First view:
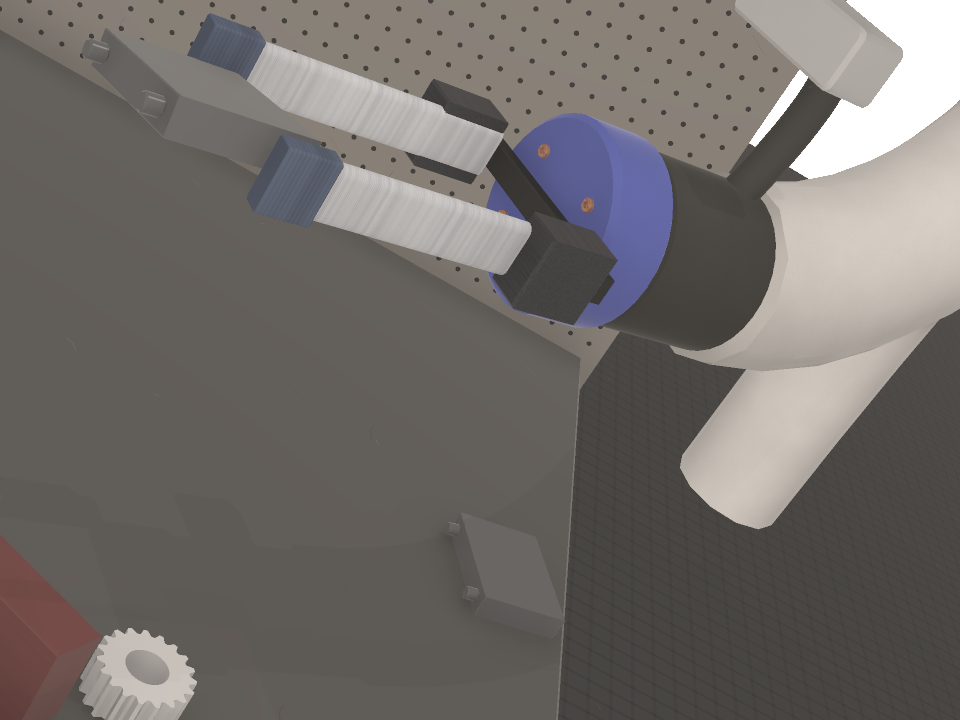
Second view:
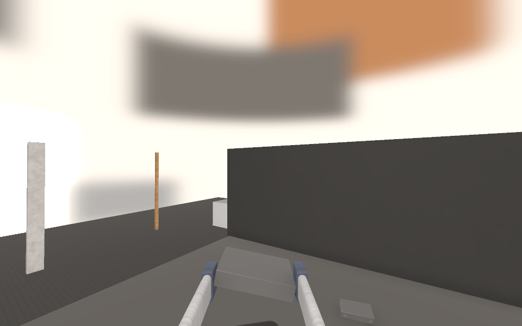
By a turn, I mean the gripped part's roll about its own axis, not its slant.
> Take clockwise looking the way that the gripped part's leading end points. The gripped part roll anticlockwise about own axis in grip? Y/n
No

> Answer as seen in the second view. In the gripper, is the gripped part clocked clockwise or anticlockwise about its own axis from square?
Clockwise
